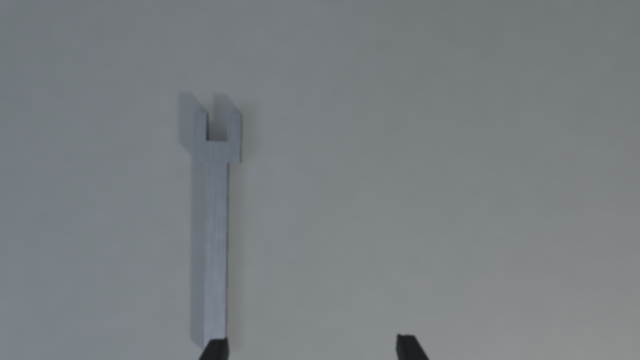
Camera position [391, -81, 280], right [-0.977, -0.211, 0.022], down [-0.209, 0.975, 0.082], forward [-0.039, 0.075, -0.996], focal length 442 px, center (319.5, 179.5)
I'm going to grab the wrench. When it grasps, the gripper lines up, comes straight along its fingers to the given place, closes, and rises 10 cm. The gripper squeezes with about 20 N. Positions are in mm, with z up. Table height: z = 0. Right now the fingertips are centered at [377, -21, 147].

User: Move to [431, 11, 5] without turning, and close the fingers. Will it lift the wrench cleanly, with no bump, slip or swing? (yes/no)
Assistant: yes
